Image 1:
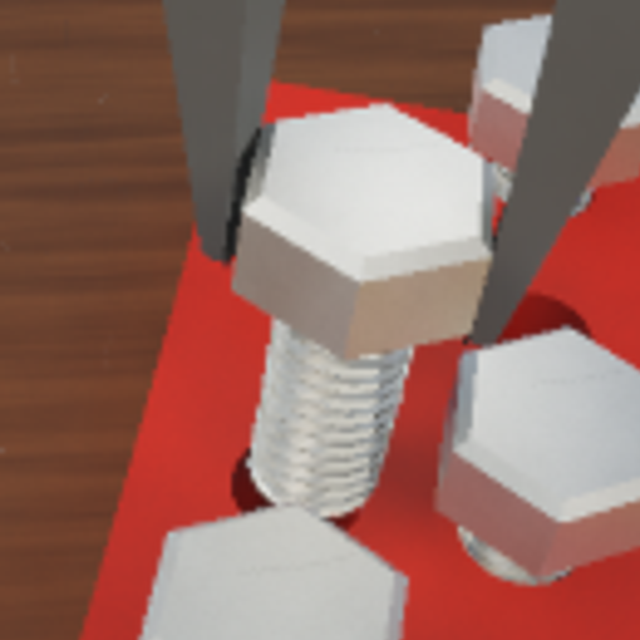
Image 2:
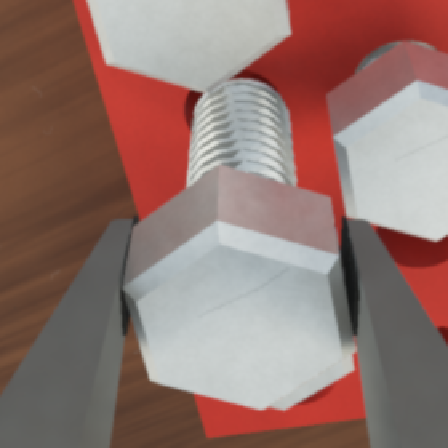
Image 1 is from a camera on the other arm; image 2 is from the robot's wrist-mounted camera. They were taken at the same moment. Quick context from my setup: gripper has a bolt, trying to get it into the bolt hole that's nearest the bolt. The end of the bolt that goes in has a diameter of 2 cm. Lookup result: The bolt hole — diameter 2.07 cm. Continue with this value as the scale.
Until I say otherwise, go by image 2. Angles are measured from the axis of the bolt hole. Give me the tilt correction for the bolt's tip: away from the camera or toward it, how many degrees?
Toward the camera, 3°
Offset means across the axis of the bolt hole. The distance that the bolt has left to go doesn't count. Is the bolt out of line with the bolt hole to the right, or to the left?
right
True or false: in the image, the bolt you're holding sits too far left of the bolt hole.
False
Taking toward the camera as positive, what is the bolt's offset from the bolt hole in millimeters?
1 mm
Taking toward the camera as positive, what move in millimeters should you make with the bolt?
-1 mm
